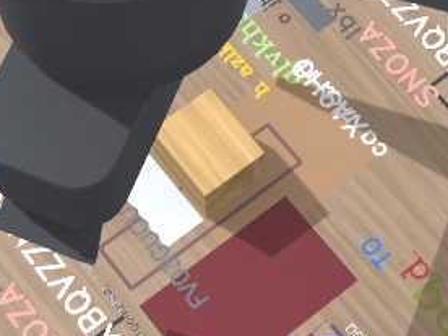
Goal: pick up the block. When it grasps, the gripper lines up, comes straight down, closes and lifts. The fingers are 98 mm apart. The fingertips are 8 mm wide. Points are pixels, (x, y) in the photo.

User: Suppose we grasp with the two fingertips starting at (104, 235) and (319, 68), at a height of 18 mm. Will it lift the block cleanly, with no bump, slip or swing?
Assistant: Yes.
